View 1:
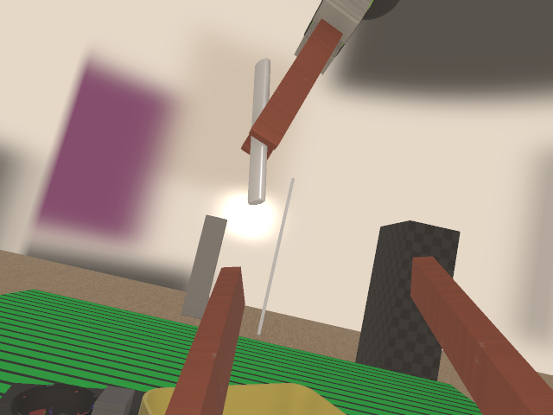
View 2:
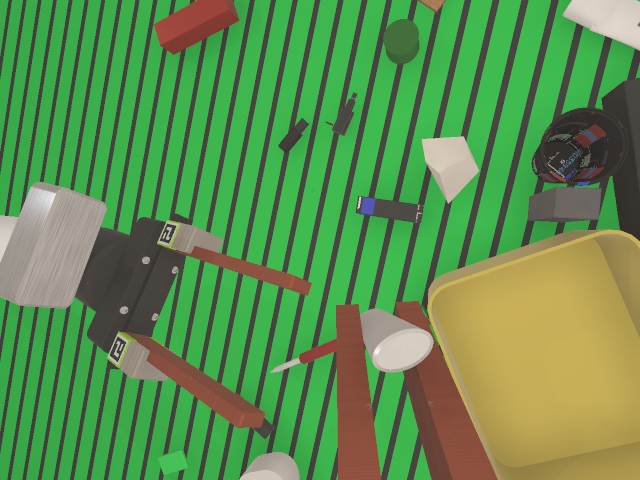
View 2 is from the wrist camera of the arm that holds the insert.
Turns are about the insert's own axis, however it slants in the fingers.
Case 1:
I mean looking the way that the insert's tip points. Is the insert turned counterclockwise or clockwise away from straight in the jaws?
counterclockwise

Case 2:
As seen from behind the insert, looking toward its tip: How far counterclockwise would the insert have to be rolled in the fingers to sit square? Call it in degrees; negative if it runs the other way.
-21

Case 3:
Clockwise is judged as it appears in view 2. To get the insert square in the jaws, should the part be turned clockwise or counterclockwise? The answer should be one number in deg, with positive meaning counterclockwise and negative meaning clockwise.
-21

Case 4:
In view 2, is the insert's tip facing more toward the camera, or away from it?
away
